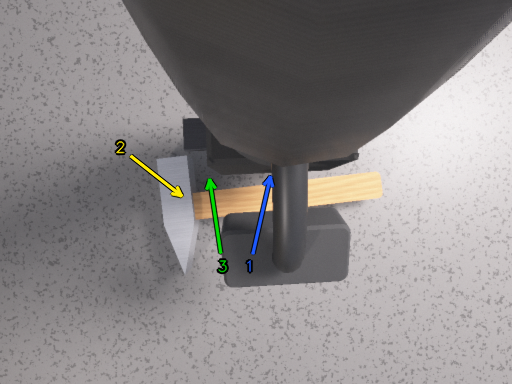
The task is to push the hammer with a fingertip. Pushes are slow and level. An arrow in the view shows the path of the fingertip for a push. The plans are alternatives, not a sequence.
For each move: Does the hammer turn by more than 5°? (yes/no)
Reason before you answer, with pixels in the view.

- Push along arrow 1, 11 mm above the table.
Center of mass: (191, 203)
Path: (253, 253) to (270, 177)
Looking along the push, its line passes 60 mm right of the center of mass.
Pushing on the right turns it counterclockwise.
Answer: yes

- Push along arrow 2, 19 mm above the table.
Center of mass: (191, 203)
Path: (131, 156) to (181, 195)
Looking along the push, its line passes 1 mm left of the center of mass.
The fingertip meets that side 45° from head-on, so it slides along it, and the force ends up left of the center of mass.
That turns it clockwise.
Answer: yes
